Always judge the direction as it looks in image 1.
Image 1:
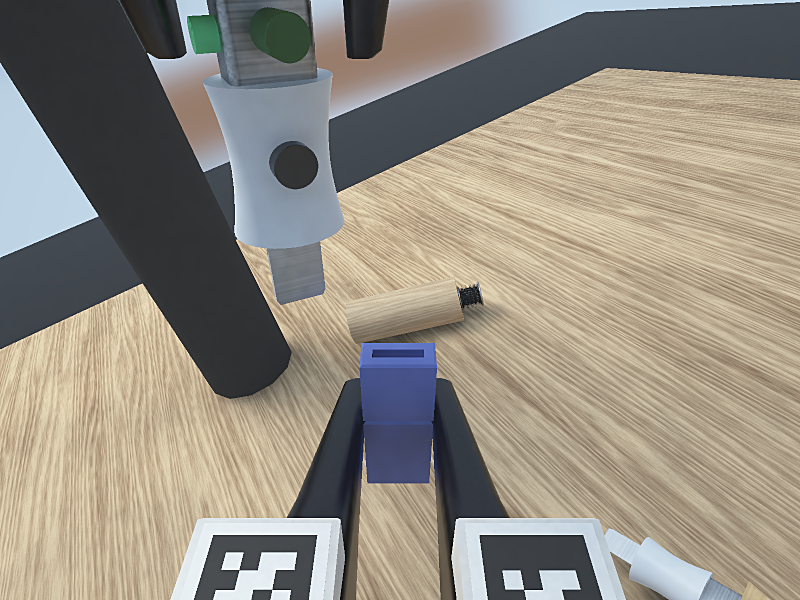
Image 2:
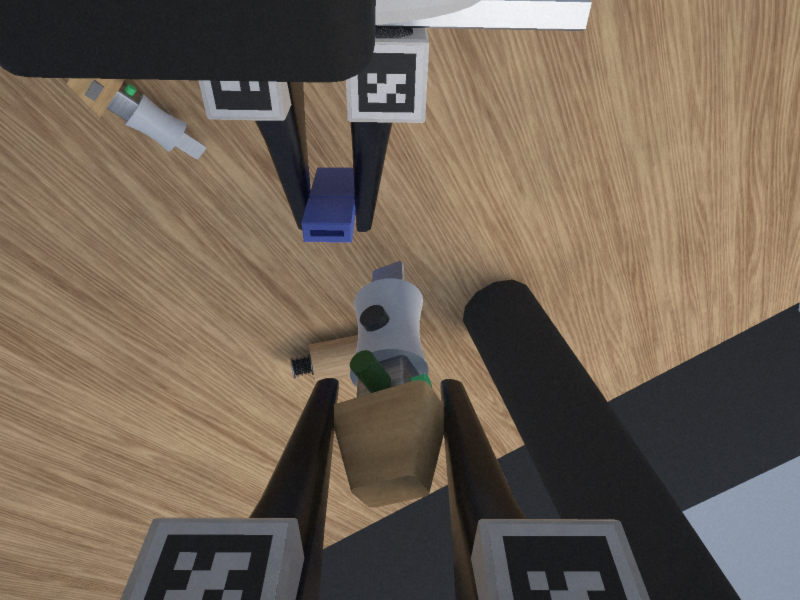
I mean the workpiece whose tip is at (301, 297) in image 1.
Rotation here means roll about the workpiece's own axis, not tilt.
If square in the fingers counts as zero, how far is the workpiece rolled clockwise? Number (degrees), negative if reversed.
-25.6
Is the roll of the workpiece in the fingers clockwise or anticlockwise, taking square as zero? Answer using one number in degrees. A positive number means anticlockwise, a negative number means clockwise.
25.6
